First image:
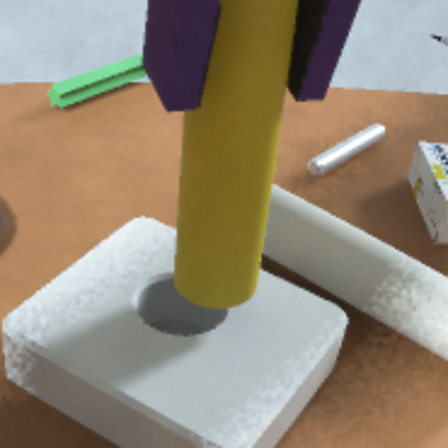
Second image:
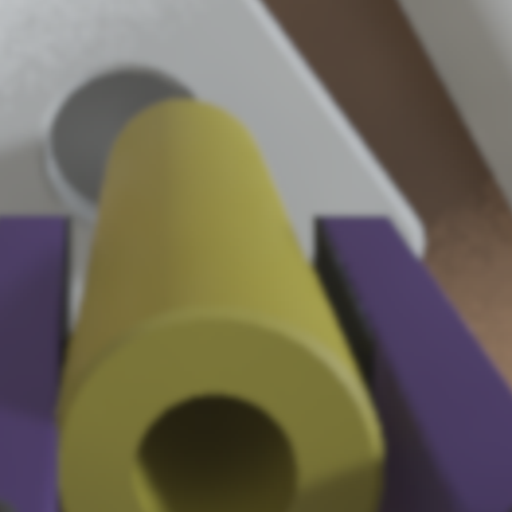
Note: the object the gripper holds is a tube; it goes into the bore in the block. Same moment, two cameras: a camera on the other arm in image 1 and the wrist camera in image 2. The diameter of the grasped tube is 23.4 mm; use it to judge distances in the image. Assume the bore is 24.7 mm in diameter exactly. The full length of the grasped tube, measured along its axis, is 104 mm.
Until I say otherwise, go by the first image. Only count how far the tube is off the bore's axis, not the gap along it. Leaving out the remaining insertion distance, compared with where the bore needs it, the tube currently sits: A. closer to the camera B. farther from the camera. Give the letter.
B

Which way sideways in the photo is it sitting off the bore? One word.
right

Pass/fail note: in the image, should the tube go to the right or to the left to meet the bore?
To the left

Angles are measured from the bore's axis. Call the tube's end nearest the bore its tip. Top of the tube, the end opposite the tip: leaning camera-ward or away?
Camera-ward

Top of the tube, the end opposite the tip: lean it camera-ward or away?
Away

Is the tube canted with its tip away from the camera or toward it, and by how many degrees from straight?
Tip away from the camera, 3°

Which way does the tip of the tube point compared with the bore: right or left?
Right

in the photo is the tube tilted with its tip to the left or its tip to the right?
right
